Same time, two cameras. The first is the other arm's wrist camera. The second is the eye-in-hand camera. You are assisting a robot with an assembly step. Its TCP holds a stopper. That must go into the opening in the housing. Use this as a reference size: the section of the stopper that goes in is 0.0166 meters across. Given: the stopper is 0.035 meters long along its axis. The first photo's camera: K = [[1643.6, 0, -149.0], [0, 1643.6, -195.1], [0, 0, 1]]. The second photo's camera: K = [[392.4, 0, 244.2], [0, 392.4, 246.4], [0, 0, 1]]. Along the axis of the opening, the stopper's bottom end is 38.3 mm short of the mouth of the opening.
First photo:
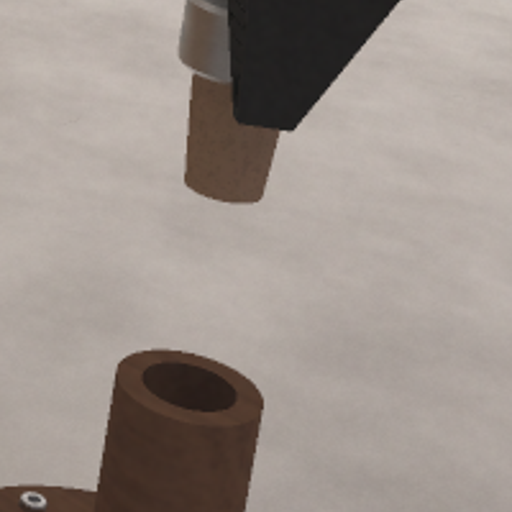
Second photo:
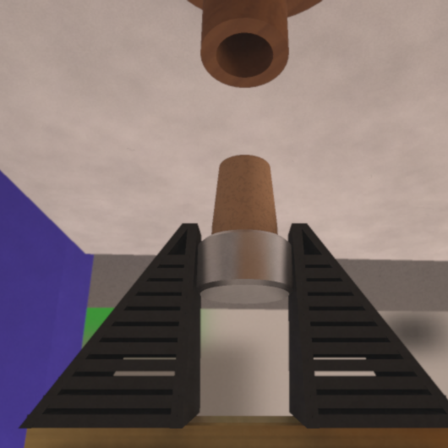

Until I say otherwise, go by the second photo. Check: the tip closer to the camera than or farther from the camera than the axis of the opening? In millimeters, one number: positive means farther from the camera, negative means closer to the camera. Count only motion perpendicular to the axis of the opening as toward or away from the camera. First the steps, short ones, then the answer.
The second photo: tip at [244, 168], opening at [244, 56]
The first photo: tip at [223, 187], opening at [189, 386]
Let g be the gap along the axis, d the offset away from the second photo's camera, and s the offset to the right in the second photo
s ≈ 0.0 mm
In the second photo it looks 27.1 mm out along the axis: 0.71 g + 0.71 d = 27.1
In the first photo it looks 0.1 mm across the axis (right is positive): 0.97 d - 0.25 s = 0.1
Solving: g = 38.1 mm, d = 0.1 mm
Answer: 0.1
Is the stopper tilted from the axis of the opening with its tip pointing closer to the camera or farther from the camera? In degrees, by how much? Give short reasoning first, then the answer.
If it were straight, the stopper would be seen about 60° from end-on
It's seen about 60° from end-on
Its tail end leans 60 - 60 = 0°
Answer: 0 deg
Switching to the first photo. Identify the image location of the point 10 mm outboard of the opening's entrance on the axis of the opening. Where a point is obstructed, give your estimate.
[198, 335]
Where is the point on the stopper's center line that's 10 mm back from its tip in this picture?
[232, 134]
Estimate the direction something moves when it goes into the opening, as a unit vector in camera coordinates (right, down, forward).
[-0.12, 0.98, 0.16]
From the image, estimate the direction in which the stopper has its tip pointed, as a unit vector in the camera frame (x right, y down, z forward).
[-0.12, 0.98, 0.16]
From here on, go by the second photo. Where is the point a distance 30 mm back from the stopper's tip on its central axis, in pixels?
[244, 276]
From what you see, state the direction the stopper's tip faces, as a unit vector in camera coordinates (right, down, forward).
[0.00, -0.94, 0.33]
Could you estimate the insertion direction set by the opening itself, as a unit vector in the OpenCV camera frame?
[0.00, -0.94, 0.33]
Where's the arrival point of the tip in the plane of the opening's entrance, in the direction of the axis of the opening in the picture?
[244, 56]
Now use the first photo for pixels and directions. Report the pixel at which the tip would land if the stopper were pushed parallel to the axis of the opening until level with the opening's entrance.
[189, 386]
